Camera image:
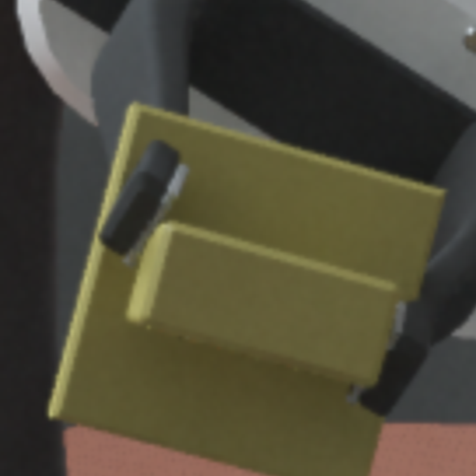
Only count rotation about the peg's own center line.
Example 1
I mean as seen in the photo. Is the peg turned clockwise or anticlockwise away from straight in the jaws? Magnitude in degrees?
17 degrees anticlockwise

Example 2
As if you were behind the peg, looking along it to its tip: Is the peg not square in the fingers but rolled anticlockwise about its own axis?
no

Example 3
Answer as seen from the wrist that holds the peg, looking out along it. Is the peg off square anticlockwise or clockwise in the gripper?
clockwise
